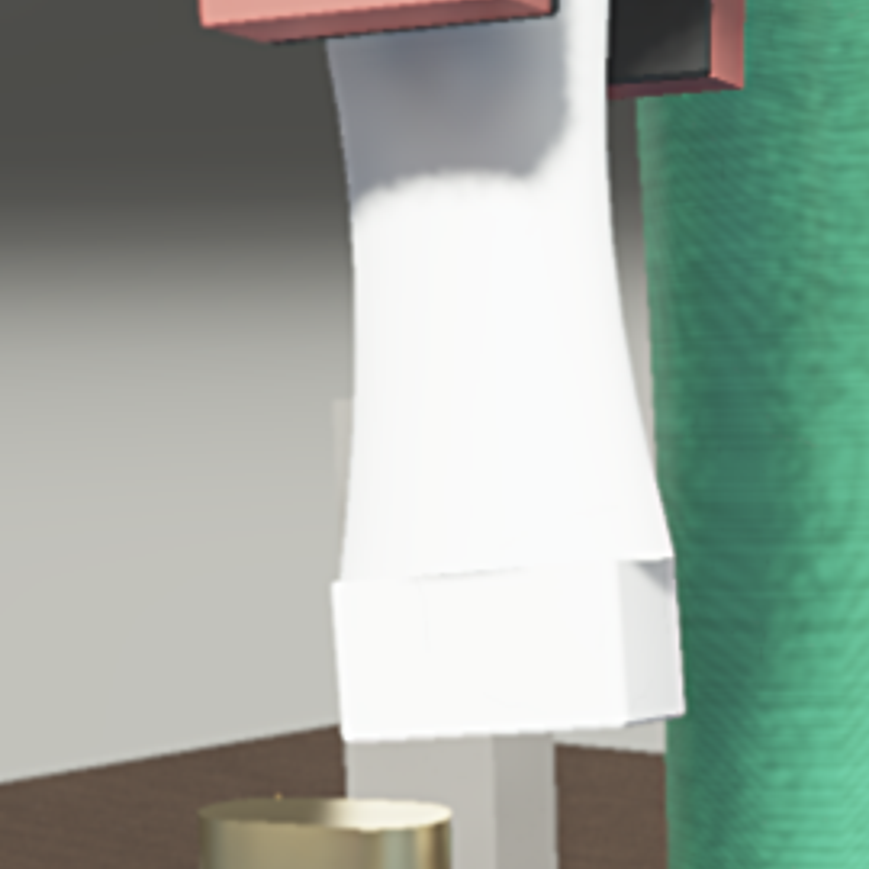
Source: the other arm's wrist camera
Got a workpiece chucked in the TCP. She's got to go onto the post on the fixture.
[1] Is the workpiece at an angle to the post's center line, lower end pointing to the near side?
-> yes
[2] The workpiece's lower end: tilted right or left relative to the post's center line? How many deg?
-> 2° right
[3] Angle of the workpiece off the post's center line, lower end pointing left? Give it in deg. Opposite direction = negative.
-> -2
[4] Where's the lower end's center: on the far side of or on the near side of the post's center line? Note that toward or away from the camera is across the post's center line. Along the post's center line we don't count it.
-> far side
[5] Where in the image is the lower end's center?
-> (515,729)
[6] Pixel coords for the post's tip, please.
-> (323,812)
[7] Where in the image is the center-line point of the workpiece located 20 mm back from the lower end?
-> (492,408)
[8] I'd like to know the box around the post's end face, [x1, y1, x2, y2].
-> [197, 797, 449, 827]
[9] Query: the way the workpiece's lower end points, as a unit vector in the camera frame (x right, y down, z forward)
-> [0.07, 1.00, 0.05]
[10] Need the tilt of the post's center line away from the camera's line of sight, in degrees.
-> 80
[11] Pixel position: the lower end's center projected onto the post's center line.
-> (322,787)
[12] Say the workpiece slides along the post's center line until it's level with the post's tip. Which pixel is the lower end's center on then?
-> (516,751)
